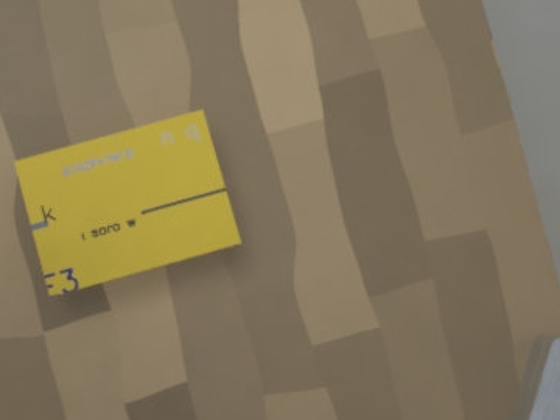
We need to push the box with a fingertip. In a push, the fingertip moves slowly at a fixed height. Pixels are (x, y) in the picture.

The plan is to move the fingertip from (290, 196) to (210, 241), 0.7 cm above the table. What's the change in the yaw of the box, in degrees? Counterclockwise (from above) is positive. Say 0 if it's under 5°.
-15
